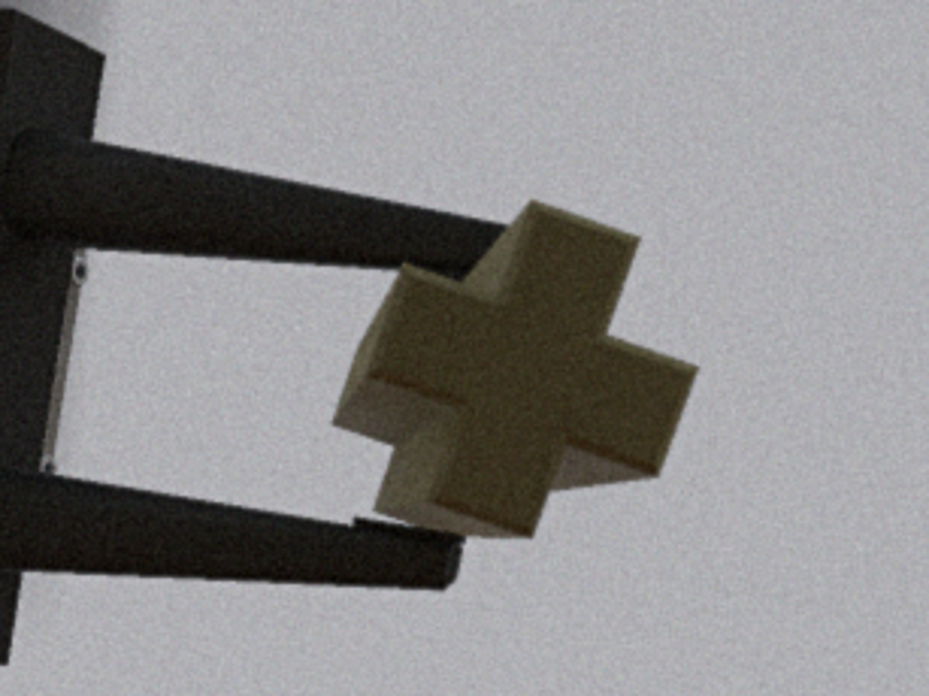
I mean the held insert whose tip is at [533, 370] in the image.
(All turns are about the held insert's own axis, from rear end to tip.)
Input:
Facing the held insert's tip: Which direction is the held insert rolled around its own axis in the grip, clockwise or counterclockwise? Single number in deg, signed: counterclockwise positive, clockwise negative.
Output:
-8.8
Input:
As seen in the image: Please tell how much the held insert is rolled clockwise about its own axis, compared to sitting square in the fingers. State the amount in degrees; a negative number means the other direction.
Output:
8.8
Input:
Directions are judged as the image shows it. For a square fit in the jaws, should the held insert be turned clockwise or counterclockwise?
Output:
Counterclockwise
